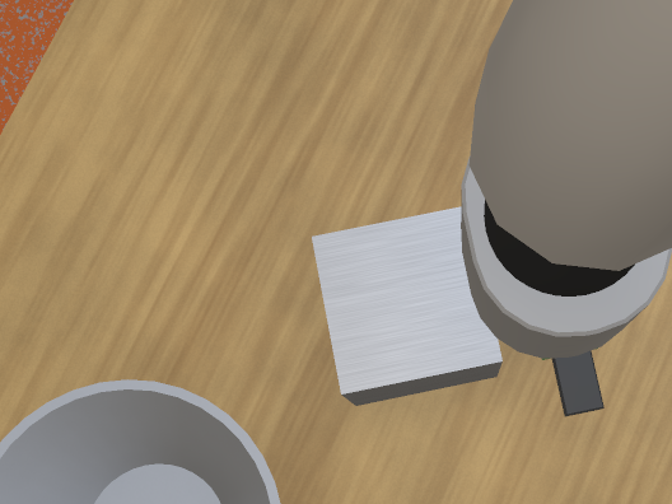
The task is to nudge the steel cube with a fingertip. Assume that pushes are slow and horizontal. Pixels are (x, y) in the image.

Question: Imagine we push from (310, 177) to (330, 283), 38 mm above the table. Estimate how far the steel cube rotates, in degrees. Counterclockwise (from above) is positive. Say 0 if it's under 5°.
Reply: 26
